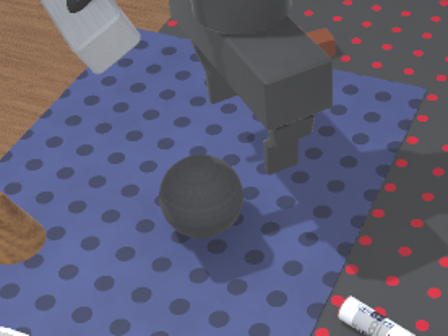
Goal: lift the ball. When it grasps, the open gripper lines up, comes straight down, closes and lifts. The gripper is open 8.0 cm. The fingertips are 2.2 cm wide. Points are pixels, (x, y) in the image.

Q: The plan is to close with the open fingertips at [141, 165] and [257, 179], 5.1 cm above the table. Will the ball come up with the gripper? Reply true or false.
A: false
